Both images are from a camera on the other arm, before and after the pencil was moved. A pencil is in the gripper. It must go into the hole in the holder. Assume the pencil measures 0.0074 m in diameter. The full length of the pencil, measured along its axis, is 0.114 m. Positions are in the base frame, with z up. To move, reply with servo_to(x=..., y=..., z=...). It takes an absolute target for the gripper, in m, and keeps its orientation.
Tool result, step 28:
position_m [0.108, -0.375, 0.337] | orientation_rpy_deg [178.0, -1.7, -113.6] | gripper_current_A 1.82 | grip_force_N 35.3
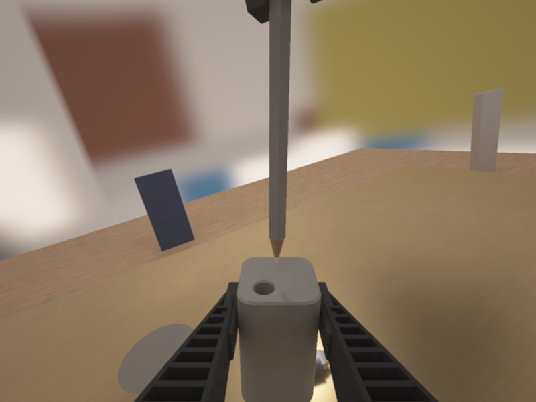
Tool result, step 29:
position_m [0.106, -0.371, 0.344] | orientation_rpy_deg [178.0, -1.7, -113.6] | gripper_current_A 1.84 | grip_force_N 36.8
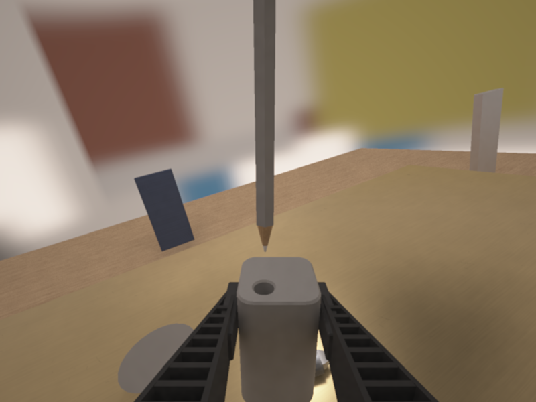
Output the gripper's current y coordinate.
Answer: -0.371
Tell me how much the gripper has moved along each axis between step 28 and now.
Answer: [-0.002, 0.004, 0.007]
